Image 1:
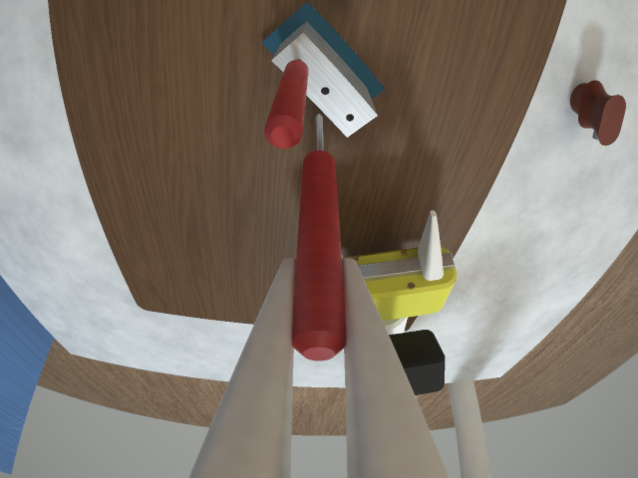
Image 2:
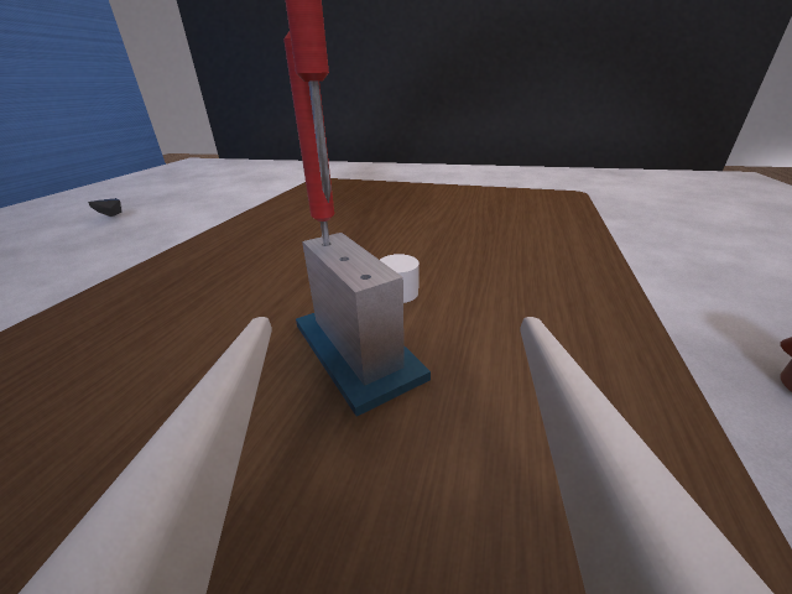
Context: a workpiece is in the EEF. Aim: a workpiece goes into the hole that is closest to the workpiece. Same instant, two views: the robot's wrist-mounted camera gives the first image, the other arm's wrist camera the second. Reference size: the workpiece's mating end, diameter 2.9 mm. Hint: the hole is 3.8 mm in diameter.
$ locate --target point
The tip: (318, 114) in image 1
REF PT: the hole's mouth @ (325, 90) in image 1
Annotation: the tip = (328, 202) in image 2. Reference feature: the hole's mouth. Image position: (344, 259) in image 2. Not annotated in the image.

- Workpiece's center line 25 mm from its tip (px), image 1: (318, 143)
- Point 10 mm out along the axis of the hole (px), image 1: (325, 98)
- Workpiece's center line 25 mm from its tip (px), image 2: (318, 122)
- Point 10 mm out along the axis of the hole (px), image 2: (341, 234)
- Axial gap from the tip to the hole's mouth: 22.4 mm
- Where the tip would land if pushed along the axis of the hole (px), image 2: (335, 261)
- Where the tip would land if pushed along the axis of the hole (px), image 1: (318, 95)
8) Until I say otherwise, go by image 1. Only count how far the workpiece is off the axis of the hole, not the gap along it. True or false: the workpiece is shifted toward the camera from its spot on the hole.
False
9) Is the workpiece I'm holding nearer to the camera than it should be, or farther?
It's farther than it should be.
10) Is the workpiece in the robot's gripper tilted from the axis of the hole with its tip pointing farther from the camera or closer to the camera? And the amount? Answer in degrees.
0.0°
